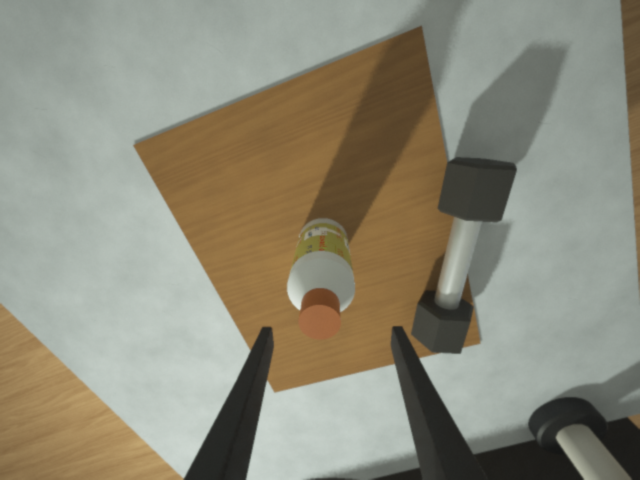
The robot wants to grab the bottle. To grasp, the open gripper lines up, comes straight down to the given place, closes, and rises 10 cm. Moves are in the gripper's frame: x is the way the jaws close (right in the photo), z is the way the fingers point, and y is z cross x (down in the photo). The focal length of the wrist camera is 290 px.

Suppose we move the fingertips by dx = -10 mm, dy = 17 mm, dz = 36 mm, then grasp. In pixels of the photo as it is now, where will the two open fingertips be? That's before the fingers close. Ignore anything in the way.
(269, 319) and (362, 318)

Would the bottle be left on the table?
No

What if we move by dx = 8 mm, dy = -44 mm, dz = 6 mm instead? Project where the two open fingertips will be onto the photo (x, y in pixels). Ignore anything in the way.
(283, 256) and (411, 254)

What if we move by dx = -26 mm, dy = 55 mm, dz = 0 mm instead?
(238, 408) and (340, 409)

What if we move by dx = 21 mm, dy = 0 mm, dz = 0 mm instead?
(313, 336) and (432, 335)

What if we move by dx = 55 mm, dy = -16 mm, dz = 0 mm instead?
(380, 310) and (506, 309)

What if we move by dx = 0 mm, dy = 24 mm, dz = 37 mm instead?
(285, 326) and (377, 325)

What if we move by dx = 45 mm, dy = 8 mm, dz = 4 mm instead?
(357, 342) and (472, 342)

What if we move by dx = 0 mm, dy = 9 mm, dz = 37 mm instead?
(284, 309) and (379, 308)

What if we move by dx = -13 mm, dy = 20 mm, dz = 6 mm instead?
(255, 355) and (363, 355)
